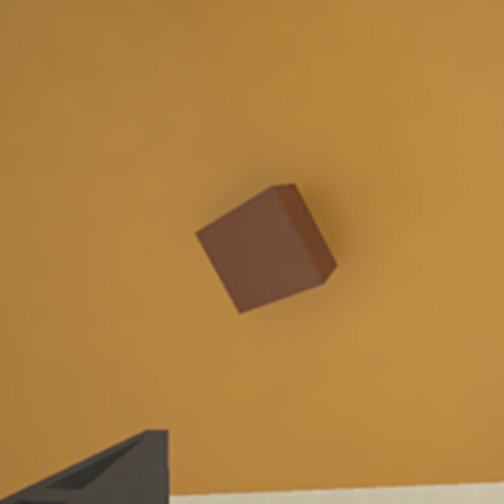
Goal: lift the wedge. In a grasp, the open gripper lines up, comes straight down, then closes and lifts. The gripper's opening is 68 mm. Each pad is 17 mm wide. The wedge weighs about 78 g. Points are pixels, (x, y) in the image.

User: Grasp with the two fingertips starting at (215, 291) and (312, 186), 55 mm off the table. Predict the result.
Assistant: The fingers miss it, and close on air.
